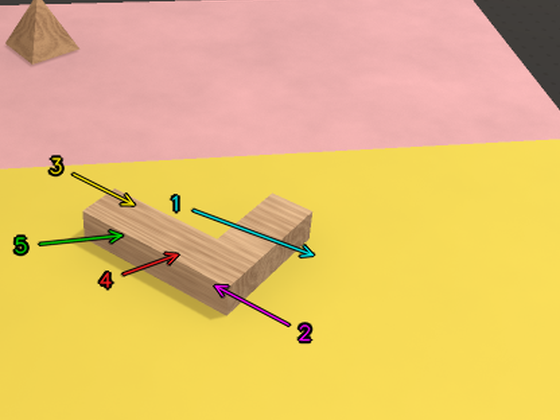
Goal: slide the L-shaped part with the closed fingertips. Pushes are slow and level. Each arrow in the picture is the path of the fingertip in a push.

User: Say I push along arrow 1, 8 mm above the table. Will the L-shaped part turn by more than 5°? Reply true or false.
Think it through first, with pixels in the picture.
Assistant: The push goes from (193, 210) to (312, 254).
In the picture, it goes mostly right.
The center of mass is at (201, 245).
The push's line passes above the center of mass.
Pushing right, above the center of mass, turns it clockwise.
Answer: true
